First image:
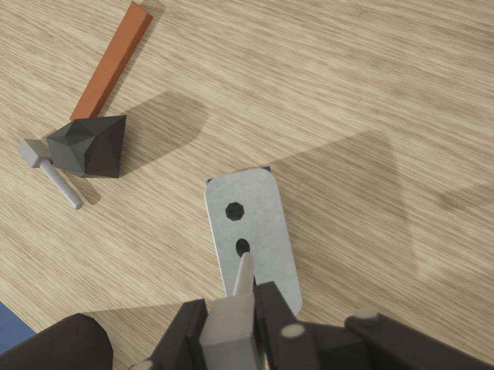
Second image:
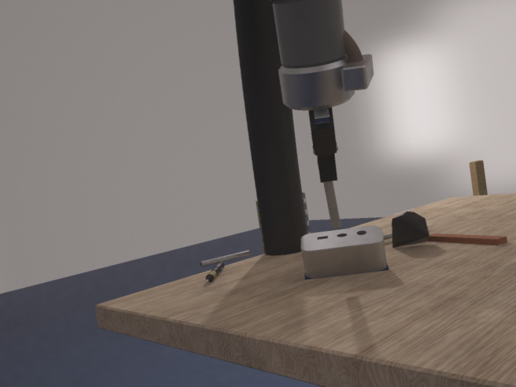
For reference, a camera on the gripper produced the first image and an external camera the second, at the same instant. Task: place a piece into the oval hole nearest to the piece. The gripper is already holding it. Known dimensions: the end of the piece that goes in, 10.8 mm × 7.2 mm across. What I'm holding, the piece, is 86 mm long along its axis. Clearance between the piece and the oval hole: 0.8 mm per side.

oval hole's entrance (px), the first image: [242, 248]
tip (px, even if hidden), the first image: [248, 260]
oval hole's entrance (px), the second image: [341, 235]
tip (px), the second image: [336, 227]
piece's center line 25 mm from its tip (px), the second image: [332, 208]
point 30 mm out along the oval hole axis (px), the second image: [338, 212]
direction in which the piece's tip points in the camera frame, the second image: [0.22, 0.93, 0.29]
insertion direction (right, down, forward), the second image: [0.19, 0.92, 0.35]
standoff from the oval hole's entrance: 11.6 mm
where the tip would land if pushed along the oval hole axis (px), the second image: [337, 236]
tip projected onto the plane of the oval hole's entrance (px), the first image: [248, 255]
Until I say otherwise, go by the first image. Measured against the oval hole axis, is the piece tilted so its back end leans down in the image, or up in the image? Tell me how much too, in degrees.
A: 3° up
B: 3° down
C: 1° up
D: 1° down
B
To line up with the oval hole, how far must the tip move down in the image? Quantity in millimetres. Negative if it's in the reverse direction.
-4.3
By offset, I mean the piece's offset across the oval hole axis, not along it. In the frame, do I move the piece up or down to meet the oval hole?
up
